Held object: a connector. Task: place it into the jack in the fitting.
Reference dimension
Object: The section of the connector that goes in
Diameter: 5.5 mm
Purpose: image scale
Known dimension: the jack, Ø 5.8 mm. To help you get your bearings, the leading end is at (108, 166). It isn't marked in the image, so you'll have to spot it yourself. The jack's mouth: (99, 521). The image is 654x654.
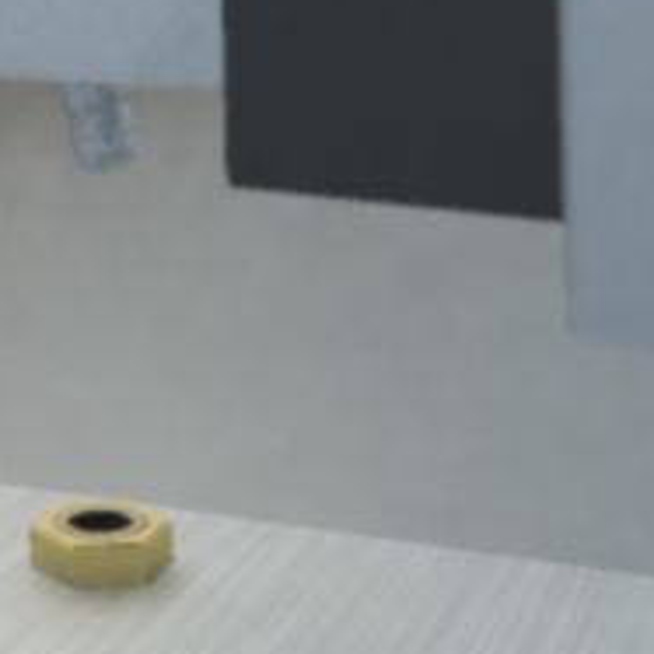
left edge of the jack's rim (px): (66, 521)
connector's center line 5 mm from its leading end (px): (96, 112)
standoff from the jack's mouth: 3.18 cm
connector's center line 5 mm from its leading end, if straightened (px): (105, 109)
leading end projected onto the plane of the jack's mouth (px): (126, 521)
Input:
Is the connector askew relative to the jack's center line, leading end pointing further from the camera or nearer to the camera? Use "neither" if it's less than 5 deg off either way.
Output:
further
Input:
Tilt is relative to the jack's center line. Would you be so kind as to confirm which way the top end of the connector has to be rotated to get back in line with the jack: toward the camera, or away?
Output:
Away
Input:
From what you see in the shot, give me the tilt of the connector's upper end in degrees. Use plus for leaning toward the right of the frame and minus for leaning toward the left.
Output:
-9.2°
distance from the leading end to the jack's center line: 0.23 cm
